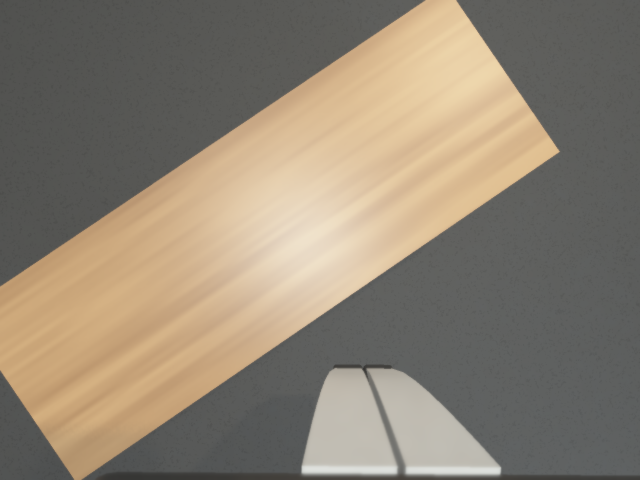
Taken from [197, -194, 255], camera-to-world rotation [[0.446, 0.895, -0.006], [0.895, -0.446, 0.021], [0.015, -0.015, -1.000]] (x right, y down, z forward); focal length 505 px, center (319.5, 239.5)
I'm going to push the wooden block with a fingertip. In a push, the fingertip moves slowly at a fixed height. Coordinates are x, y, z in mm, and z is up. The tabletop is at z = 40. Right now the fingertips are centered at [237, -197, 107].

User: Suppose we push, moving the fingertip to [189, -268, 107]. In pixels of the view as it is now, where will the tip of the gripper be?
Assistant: [68, 335]

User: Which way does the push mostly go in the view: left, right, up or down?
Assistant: left

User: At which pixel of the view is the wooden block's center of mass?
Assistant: [274, 234]

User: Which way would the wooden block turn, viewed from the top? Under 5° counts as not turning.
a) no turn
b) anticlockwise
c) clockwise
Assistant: c

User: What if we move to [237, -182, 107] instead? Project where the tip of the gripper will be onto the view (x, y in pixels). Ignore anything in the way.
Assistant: [408, 352]

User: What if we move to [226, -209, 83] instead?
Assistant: [308, 343]
